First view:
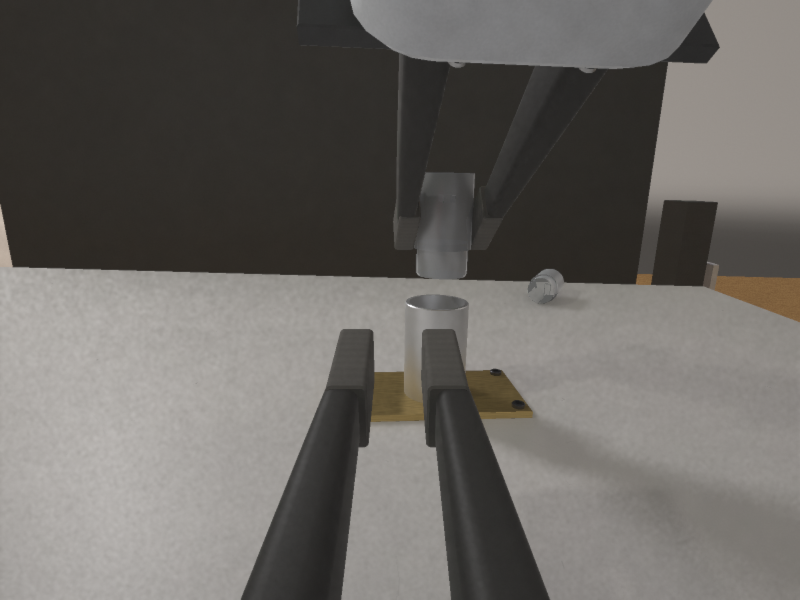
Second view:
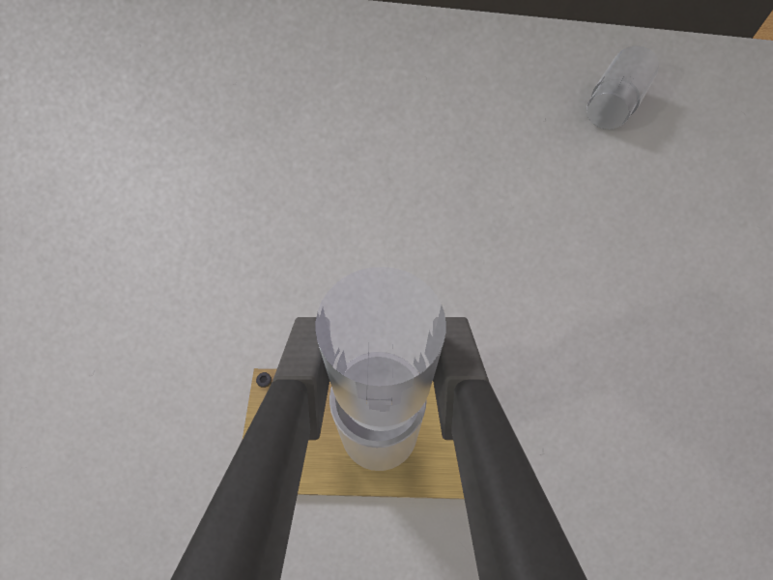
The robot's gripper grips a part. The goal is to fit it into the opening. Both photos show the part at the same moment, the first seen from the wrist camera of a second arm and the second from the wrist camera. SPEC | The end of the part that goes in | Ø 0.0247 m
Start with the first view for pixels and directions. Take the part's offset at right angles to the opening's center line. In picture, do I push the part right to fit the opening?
No

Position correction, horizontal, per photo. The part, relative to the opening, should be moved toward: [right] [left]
Left

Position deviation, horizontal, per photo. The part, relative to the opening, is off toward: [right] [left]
Right

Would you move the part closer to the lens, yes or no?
No
